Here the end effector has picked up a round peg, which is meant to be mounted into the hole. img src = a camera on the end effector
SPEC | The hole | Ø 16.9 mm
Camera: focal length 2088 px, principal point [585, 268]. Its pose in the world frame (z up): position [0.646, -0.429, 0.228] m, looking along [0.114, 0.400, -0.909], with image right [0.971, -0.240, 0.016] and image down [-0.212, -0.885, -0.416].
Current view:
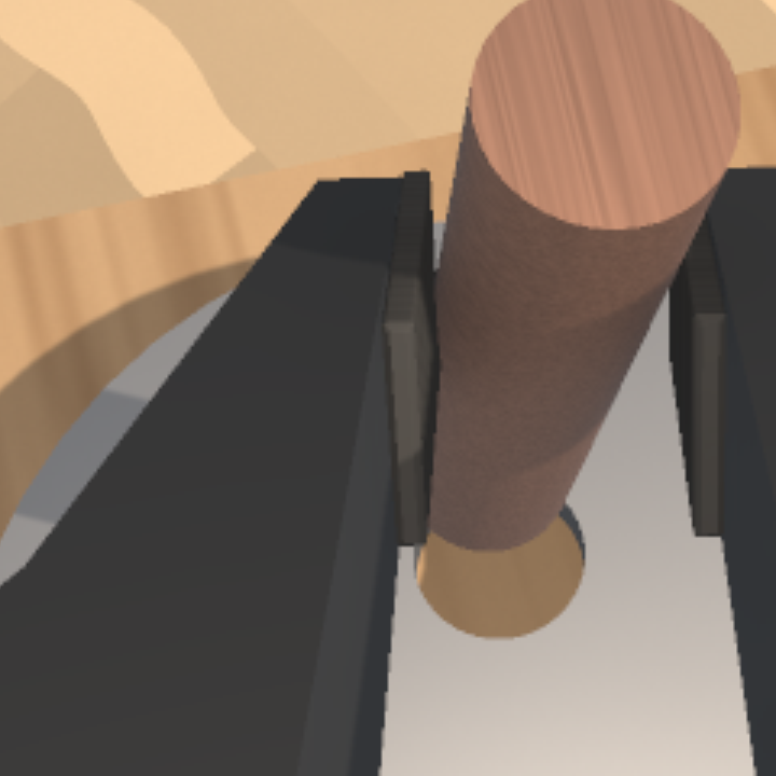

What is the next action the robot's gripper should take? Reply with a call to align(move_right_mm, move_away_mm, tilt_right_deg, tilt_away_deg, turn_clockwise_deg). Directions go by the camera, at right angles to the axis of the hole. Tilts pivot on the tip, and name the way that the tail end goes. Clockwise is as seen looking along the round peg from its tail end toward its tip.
align(0.5, 1.7, -6, 4, 0)

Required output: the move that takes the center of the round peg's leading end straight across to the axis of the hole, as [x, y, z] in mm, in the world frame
[0.7, 1.6, 0.0]

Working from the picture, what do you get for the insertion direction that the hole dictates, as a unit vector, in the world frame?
[0.00, 0.00, -1.00]

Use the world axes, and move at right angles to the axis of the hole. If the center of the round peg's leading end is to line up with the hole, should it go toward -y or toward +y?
+y

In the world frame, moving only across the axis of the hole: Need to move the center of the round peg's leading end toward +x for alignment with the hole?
Yes

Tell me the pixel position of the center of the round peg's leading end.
[487, 469]

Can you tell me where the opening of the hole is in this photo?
[499, 554]

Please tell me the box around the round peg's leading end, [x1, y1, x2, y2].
[402, 388, 570, 551]

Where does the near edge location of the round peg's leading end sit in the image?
[492, 551]

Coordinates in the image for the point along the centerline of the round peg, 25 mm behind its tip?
[516, 379]

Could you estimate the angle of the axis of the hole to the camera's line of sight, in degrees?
16.8

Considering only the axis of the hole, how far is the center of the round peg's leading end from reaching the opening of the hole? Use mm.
30 mm

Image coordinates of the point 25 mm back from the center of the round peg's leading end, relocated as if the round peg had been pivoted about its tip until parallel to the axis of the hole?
[478, 357]

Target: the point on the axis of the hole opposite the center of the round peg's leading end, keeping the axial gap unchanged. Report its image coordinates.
[491, 450]

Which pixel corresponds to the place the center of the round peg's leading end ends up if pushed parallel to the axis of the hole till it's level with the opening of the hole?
[495, 571]
